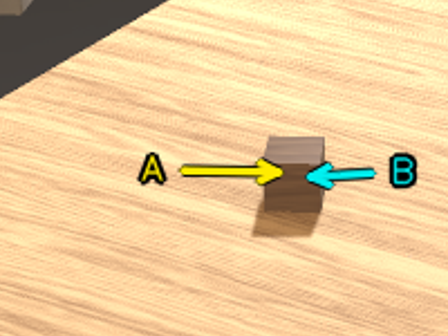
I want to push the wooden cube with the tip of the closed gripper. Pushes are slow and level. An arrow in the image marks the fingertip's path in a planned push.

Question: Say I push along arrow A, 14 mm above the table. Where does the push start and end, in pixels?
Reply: From (183, 170) to (278, 172)

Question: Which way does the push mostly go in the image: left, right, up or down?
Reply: right

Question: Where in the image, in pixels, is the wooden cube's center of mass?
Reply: (294, 174)

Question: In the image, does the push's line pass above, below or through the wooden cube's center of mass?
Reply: Through it

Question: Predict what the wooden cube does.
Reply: It slides along with almost no turn.
